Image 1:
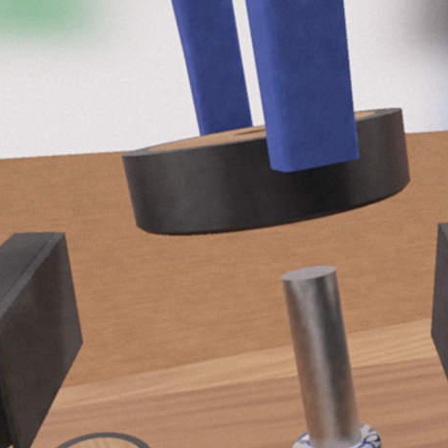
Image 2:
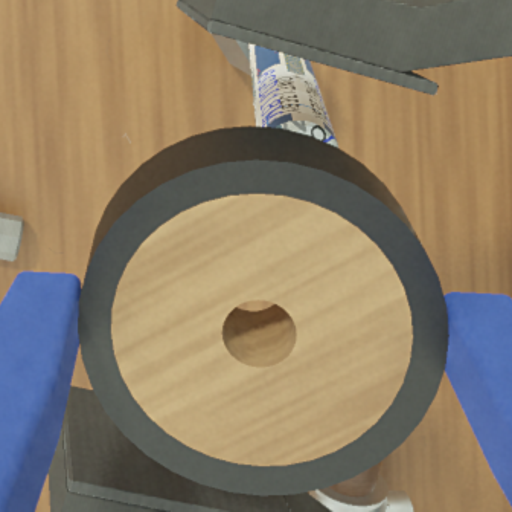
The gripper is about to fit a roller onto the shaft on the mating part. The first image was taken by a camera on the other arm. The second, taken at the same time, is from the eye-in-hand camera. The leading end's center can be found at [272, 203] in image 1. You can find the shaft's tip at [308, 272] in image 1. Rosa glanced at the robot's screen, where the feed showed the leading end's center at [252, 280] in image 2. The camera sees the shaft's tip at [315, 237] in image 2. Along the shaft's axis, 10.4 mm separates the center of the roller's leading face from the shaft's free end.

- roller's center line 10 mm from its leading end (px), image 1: [262, 141]
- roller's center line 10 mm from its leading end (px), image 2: [258, 325]
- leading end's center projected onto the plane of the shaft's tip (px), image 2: [250, 241]
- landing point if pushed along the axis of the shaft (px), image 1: [283, 266]
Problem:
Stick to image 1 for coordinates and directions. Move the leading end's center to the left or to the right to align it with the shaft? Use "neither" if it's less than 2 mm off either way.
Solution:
right
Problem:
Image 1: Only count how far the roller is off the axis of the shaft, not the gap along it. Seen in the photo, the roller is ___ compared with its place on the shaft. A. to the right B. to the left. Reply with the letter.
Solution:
B
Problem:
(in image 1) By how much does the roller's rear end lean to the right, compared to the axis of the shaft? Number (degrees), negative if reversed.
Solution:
1
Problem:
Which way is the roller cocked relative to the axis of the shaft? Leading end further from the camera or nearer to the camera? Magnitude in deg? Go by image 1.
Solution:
further, 3°
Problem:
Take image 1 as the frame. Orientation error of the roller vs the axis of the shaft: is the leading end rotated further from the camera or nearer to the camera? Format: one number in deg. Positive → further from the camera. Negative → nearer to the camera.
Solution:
3
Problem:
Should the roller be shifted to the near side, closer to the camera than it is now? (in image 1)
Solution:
Yes
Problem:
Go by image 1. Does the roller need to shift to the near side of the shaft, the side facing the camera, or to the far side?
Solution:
near
